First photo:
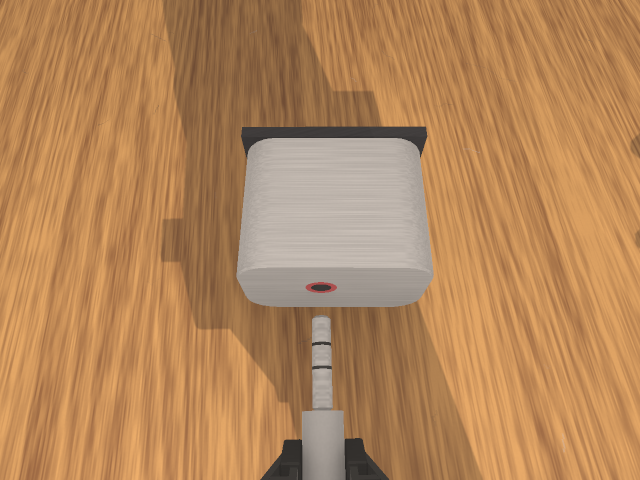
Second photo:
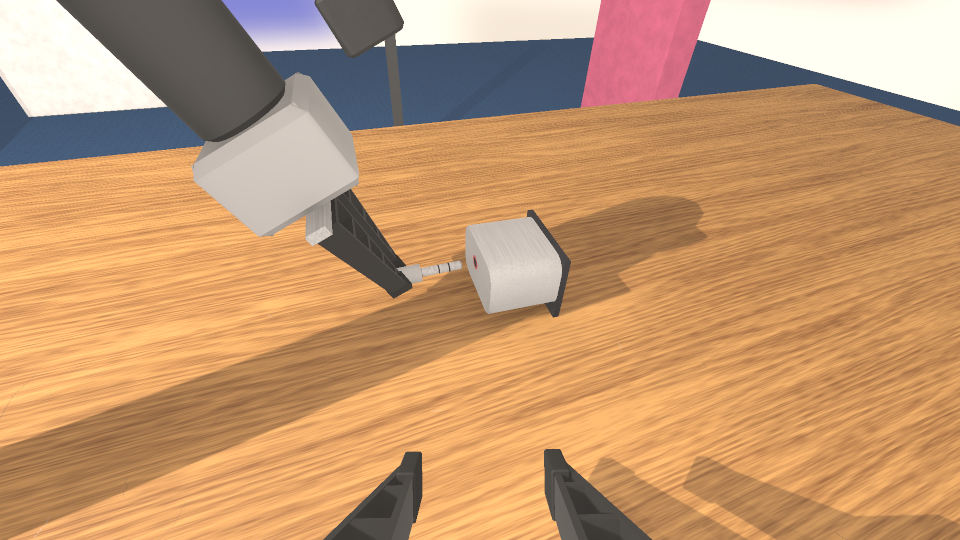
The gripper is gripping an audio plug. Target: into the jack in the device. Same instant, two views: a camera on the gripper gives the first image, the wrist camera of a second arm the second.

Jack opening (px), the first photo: [321, 287]
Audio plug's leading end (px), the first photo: [321, 316]
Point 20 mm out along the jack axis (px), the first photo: [320, 344]
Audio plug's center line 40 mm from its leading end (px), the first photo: [323, 446]
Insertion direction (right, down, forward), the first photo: [0.00, -0.90, 0.44]
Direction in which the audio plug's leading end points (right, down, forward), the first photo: [-0.02, -0.91, 0.41]
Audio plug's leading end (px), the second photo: [461, 264]
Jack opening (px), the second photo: [475, 262]
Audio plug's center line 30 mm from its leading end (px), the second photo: [420, 272]
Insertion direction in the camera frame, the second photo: [0.96, -0.16, 0.23]
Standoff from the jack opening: 0.010 m
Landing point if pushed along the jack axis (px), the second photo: [475, 262]
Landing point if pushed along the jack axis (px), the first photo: [321, 287]
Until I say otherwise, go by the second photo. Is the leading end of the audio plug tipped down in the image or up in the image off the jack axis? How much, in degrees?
Up, 2 degrees
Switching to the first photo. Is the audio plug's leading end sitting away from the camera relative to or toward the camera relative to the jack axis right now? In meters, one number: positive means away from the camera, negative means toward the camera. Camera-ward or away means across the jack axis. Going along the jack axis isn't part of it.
0.000
